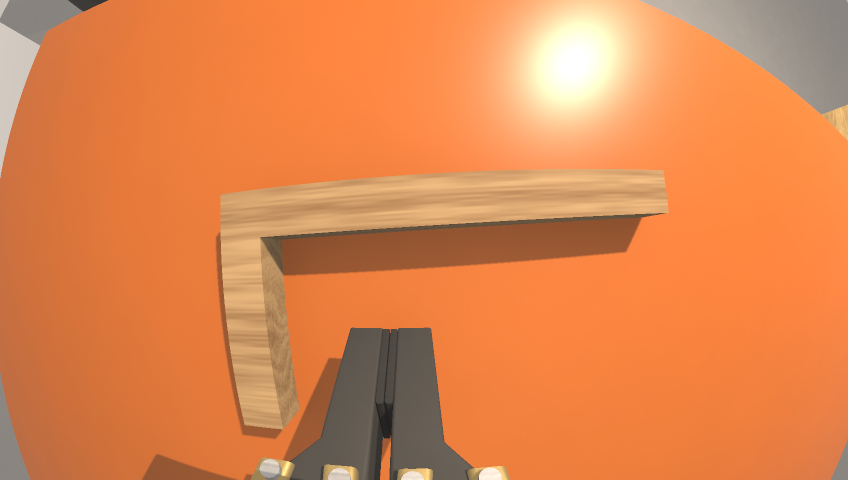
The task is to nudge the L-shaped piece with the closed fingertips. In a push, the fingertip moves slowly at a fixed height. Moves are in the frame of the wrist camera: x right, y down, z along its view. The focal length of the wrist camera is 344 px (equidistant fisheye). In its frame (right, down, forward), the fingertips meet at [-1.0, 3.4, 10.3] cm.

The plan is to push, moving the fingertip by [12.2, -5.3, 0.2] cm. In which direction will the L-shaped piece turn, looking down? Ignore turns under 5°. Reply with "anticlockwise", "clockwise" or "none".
none
